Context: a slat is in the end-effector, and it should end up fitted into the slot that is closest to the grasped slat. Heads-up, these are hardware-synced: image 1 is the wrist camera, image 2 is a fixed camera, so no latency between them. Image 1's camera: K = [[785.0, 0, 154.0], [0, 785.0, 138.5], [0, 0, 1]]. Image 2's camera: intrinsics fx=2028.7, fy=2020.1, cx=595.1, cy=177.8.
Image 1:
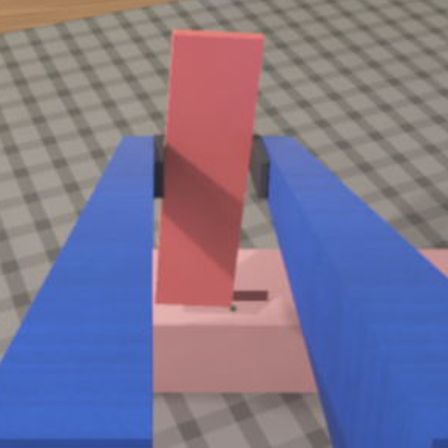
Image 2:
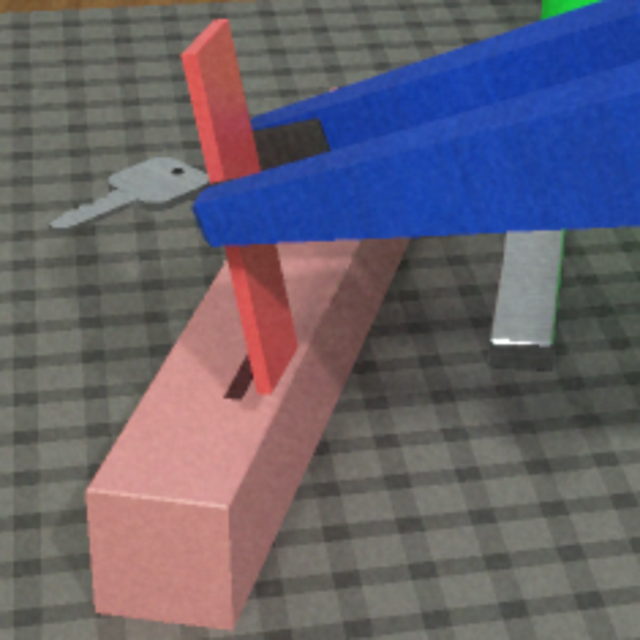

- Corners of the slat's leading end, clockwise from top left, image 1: [154, 297], [230, 300], [231, 307], [154, 304]
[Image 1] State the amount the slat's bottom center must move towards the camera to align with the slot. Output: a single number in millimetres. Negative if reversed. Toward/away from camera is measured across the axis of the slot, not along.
-11.8
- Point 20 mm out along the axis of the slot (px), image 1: [235, 245]
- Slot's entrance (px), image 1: [231, 295]
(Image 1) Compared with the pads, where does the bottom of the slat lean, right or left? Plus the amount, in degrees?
Left, 3°
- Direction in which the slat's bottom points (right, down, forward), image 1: [-0.05, 0.90, 0.44]
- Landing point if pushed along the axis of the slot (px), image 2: [279, 407]
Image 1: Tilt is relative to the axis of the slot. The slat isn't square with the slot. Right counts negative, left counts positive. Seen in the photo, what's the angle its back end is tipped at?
-2°
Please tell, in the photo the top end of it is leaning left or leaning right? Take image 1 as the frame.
right
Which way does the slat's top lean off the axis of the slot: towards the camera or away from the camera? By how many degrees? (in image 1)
Away, 11°
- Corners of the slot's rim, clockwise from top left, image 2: [251, 346], [269, 348], [241, 400], [222, 398]
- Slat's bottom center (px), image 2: [278, 371]
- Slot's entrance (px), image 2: [246, 372]
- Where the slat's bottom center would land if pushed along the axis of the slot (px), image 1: [191, 325]
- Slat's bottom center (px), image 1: [192, 302]
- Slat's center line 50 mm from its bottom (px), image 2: [230, 152]
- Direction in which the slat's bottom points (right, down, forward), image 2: [0.13, 0.91, 0.38]
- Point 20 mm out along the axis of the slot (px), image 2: [243, 293]
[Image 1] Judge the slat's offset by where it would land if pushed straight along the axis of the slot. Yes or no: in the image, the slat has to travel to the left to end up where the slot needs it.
No
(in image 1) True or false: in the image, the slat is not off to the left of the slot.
False
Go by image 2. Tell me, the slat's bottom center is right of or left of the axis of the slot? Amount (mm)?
Right, 6.7 mm
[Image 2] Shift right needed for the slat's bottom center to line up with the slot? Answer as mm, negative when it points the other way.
-6.7
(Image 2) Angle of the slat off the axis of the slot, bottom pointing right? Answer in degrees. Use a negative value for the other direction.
+10
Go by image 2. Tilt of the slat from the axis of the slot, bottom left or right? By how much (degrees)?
Right, 10°
